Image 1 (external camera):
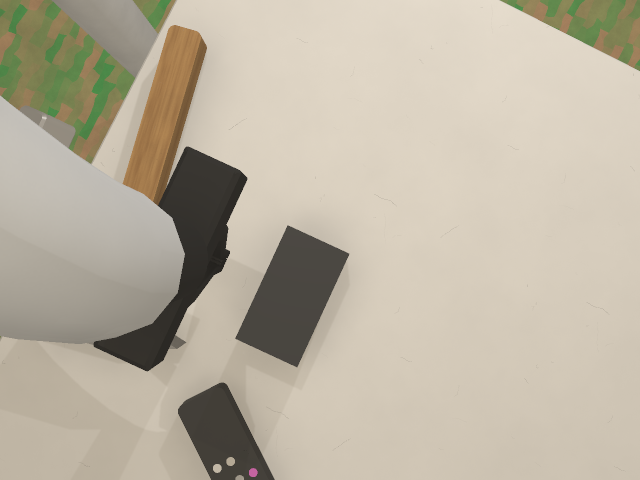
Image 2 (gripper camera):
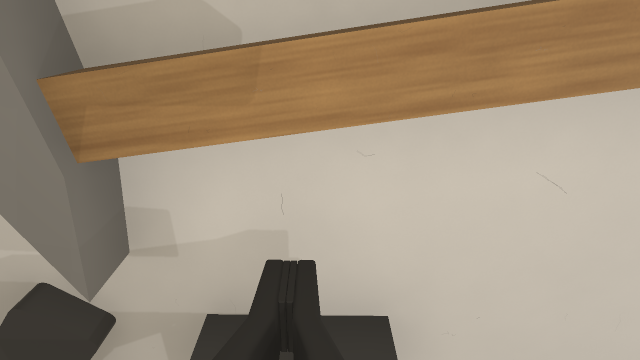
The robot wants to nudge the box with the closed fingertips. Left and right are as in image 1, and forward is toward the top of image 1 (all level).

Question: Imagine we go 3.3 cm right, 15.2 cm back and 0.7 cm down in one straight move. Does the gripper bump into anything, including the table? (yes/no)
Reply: yes
